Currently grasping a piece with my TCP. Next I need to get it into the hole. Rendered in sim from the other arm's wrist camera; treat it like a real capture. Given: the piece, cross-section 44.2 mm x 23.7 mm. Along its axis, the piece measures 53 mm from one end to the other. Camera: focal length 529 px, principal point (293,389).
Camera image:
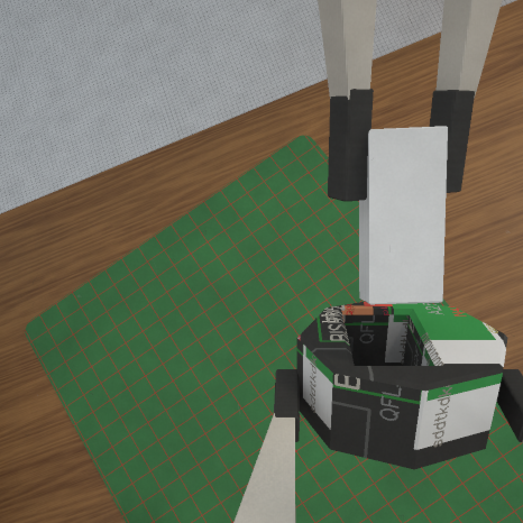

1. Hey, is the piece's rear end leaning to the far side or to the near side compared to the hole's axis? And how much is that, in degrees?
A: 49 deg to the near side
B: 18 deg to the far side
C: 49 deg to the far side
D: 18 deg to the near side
B
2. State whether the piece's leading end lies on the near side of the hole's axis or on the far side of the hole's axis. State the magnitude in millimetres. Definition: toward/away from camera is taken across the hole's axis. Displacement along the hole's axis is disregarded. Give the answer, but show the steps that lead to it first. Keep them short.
Leading end at (396,300), hole at (385,334)
Gap along the axis ≈ 14.5 mm
Pushed straight in, it lands at (392,336)
Its miss has a component of 2.3 px to the near side
Scale that way ≈ 1.07 px/mm
Offset = 2.3 / 1.07 = 2.1 mm
Final answer: Near side, 2.1 mm
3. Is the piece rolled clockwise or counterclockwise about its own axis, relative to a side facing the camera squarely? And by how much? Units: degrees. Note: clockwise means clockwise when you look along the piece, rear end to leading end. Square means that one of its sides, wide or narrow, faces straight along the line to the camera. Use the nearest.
Counterclockwise, 8 deg
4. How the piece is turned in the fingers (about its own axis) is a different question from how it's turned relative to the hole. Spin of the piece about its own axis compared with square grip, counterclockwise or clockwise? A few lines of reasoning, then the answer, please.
Across its leading end, its midline runs from (365,301) to (427,299)
Square in the fingers, that would run from (370,302) to (421,299)
So it's rolled about 29° clockwise
Final answer: Clockwise
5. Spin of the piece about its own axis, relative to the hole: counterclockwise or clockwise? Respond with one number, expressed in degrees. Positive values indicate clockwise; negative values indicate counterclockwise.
+3
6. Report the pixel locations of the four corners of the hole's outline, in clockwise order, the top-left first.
(343,310), (409,310), (436,363), (355,363)
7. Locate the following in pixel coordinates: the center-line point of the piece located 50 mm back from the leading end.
(397,154)
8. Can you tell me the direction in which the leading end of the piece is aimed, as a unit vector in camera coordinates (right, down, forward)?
[0.03, 0.98, 0.21]
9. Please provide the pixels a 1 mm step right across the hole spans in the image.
2.6
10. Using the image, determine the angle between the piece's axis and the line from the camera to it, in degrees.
87 deg
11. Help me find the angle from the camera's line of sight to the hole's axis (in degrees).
66 deg
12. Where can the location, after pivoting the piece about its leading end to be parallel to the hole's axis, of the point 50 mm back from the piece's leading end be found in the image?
(411,151)
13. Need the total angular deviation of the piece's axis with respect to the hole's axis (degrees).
18 deg
